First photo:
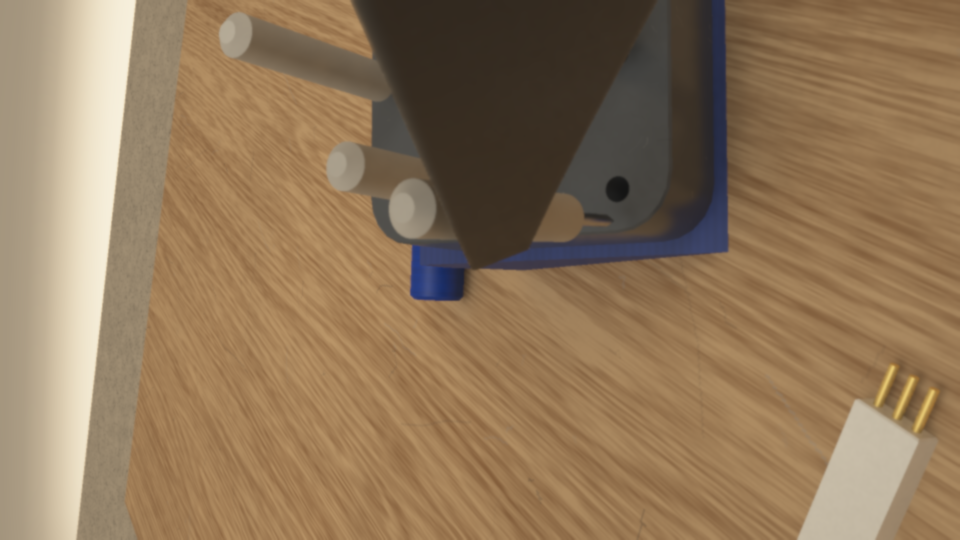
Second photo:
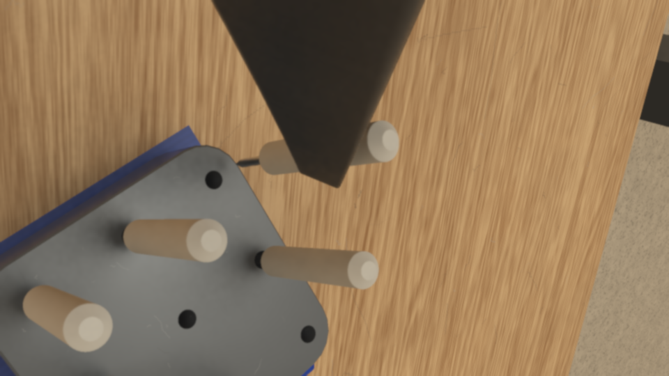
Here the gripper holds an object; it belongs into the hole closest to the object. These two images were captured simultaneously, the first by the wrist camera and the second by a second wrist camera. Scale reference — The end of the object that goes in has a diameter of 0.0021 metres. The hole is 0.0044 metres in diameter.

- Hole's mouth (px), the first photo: (617, 189)
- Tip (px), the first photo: (613, 220)
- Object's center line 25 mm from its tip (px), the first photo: (532, 216)
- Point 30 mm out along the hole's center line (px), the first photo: (526, 163)
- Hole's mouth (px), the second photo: (213, 179)
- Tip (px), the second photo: (236, 164)
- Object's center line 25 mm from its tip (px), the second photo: (295, 154)
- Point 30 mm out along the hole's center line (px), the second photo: (274, 172)
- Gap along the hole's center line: 3.0 mm
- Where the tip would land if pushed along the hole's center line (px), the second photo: (230, 164)
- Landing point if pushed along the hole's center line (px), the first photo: (621, 222)
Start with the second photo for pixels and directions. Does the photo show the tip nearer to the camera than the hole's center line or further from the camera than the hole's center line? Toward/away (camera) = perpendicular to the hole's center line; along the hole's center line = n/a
Further
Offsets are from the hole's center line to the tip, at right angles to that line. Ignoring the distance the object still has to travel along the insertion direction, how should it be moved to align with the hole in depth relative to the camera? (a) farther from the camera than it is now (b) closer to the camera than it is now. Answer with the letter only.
b
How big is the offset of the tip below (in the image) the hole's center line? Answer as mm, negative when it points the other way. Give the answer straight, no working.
-2.9
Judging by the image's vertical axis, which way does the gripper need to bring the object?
Down
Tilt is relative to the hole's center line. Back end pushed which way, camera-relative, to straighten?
Toward the camera.
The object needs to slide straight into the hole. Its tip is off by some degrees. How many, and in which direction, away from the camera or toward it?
4 degrees, toward the camera.
